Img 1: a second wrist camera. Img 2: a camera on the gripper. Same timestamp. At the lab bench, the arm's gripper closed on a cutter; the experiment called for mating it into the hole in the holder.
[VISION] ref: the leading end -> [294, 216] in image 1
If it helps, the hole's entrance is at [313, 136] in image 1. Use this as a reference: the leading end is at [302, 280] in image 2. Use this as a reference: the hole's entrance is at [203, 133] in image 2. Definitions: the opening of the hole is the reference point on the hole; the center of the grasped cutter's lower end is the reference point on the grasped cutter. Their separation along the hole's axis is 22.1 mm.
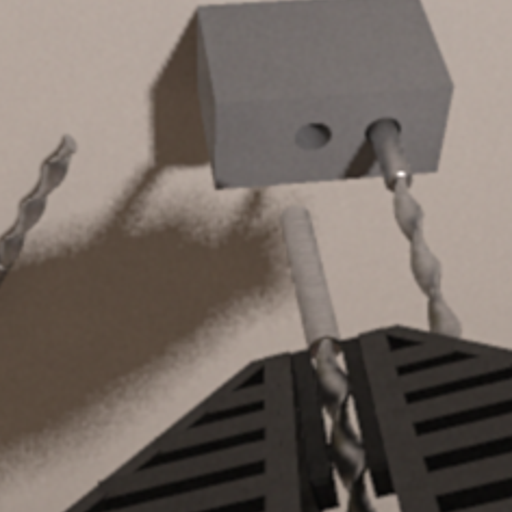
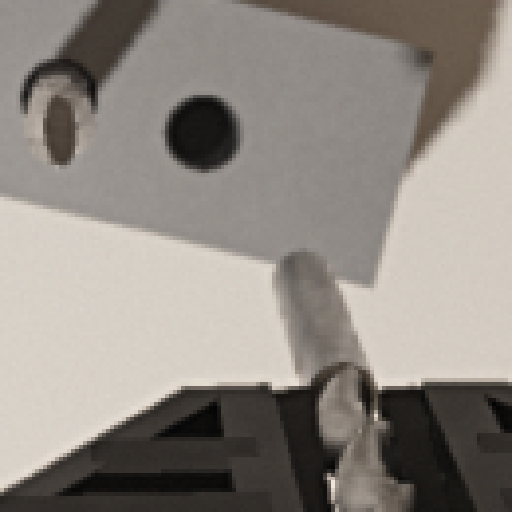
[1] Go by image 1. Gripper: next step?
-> Tilt the cutter's tail end 8° away from the camera, pivoting on its leading end. Shift the cutter 5.2 mm right and 8.0 mm away from the camera. Then push it straight in.
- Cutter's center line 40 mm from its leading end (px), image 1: [347, 444]
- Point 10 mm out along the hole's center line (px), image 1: [325, 183]
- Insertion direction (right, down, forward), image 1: [-0.14, -0.73, 0.67]
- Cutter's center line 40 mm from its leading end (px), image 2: [373, 489]
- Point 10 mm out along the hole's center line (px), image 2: [211, 141]
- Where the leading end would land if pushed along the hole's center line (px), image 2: [273, 245]
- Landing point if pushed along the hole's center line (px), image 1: [269, 106]
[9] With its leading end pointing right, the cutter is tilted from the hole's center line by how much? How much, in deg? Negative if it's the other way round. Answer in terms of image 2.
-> 0
